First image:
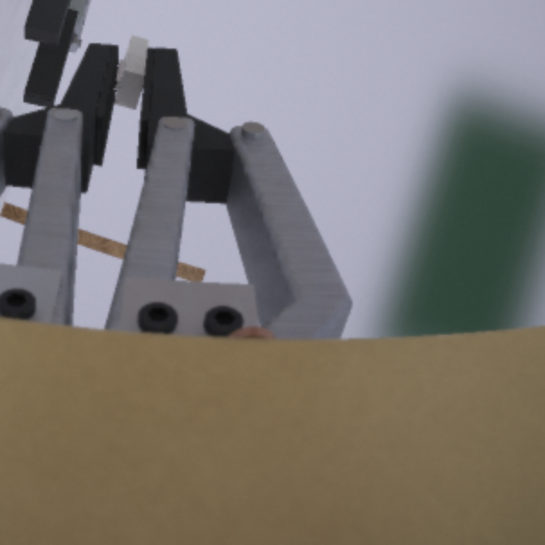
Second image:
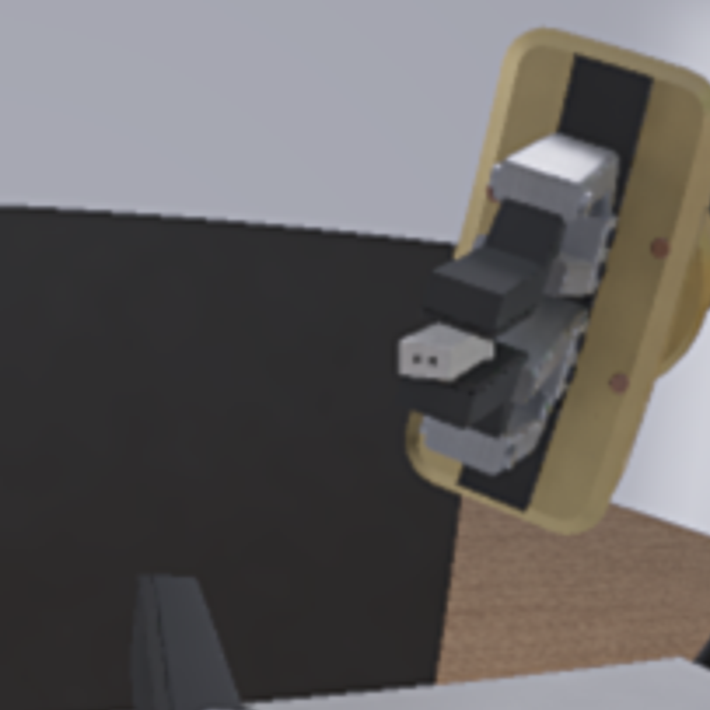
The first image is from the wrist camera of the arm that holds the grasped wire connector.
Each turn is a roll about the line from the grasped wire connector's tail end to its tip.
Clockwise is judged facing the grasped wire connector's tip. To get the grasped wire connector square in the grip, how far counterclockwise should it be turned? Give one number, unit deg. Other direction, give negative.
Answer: -12.8
